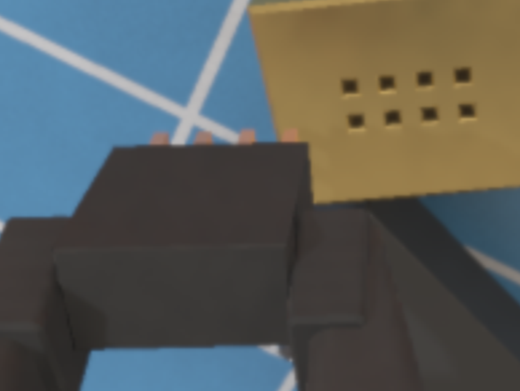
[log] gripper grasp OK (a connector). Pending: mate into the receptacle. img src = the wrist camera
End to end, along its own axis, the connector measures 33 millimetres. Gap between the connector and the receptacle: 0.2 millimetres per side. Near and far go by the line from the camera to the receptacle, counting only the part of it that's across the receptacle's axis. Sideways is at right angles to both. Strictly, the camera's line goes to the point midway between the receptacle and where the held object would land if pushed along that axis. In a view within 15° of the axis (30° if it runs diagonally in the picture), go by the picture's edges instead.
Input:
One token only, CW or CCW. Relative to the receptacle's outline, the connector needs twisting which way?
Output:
CCW
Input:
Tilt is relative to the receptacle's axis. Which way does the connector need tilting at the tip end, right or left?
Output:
Right
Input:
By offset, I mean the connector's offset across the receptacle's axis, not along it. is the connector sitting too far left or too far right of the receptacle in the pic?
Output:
too far left
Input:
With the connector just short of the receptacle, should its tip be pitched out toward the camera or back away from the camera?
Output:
Out toward the camera
